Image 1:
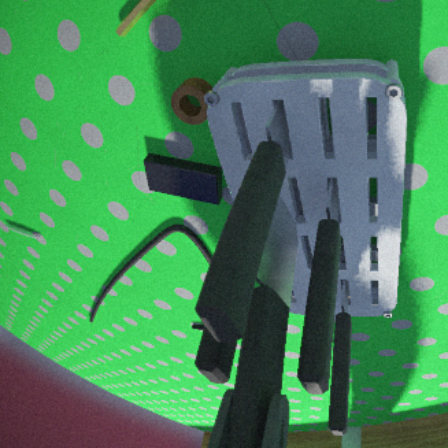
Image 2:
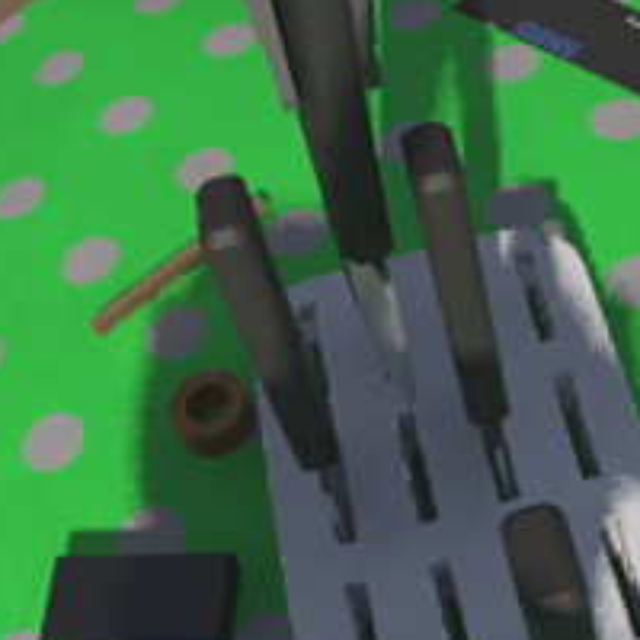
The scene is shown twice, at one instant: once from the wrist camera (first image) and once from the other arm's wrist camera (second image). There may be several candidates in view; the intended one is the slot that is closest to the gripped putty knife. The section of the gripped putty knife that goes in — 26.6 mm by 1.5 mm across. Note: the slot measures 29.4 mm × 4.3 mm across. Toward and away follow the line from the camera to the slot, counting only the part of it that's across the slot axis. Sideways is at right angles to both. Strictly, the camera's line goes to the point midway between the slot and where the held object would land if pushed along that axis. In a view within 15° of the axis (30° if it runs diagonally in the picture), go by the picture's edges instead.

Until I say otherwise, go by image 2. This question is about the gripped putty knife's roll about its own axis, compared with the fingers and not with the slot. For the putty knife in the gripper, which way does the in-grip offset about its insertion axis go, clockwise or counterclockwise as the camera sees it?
counterclockwise
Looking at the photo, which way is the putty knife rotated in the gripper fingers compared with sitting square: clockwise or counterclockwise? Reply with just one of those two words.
counterclockwise
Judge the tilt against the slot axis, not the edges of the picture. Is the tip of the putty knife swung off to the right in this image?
No.
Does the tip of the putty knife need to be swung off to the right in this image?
Yes.
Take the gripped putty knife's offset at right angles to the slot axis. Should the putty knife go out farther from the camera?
No
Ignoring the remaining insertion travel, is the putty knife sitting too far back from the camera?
Yes.
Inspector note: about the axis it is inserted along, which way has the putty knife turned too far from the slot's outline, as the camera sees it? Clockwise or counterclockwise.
counterclockwise
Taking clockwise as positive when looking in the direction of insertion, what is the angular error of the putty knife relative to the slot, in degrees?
-14°
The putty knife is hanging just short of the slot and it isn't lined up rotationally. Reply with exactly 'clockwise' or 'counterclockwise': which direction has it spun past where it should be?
counterclockwise
